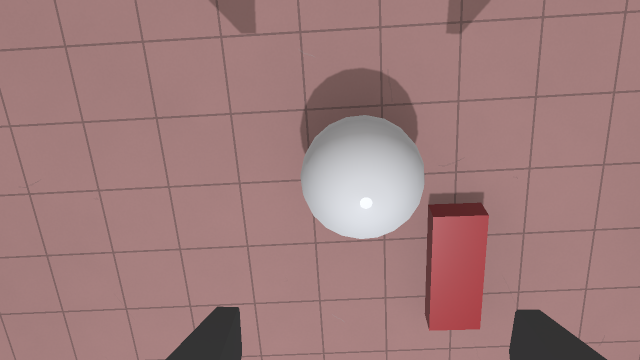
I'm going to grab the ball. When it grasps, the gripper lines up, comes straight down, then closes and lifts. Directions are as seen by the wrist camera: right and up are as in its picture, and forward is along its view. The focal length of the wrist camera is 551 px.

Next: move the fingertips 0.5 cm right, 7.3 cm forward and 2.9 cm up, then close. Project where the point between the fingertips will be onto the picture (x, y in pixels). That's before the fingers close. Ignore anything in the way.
(367, 183)

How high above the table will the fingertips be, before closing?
2.3 cm

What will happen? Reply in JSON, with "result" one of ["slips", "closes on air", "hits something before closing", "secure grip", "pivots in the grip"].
{"result": "secure grip"}

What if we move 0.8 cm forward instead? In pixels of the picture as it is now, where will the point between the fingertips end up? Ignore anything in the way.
(372, 320)

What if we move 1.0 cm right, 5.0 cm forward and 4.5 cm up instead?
(394, 129)
